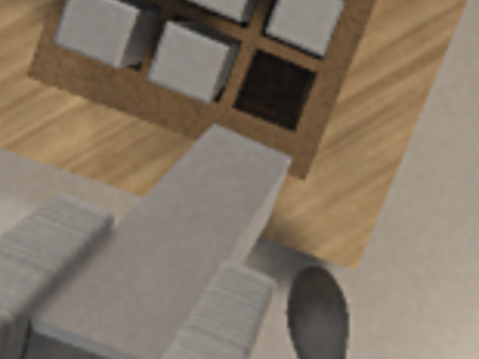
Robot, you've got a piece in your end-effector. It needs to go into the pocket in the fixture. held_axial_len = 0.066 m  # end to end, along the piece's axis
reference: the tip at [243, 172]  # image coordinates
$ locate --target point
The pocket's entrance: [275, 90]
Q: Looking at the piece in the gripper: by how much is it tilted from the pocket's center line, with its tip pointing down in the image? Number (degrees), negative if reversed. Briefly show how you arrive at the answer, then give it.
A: Tip at [243, 172]
50 mm back along its center line: [134, 316]
If it were straight, that would be at [226, 235]
The difference has a component of 81.4 px down in the image
At about 6.81 px/mm, that's 81.4 / 6.81 = 12.0 mm
Its back end leans asin(12.0 / 50) = 14° that way, so its tip points up in the image
=> -14
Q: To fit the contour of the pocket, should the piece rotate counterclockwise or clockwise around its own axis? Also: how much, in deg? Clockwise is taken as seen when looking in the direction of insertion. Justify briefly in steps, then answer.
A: Across its tip, its midline runs from [209, 158] to [276, 186]
Matched to the pocket, that would run from [209, 158] to [276, 186]
So it's rolled about 0°
=> 0 degrees
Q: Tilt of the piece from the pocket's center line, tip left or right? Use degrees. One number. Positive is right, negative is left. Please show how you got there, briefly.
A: Tip at [243, 172]
50 mm back along its center line: [134, 316]
If it were straight, that would be at [226, 235]
The difference has a component of 102.9 px left
At about 7.53 px/mm, that's 102.9 / 7.53 = 13.7 mm
Its back end leans asin(13.7 / 50) = 16° that way, so its tip points right
=> 16
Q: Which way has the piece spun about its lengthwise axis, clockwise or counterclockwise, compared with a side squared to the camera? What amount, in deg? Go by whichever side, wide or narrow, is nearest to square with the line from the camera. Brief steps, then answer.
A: Across its tip, its midline runs from [209, 158] to [276, 186]
Square to the camera, that would run from [212, 151] to [272, 193]
So it's rolled about 14° counterclockwise
=> 14 degrees counterclockwise
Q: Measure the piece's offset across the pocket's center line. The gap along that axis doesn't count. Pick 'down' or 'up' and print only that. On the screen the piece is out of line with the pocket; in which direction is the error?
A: down
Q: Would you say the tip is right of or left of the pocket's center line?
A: Left
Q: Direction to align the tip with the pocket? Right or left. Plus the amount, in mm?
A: 5.9 mm right
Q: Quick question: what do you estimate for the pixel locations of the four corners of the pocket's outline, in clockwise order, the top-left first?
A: [254, 46], [318, 72], [294, 132], [231, 108]
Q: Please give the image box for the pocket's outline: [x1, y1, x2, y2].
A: [231, 46, 318, 132]
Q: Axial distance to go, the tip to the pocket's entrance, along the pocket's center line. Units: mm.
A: Can't tell exactly when looking along the axis: about 70 to 96 mm. A look from the side would help.
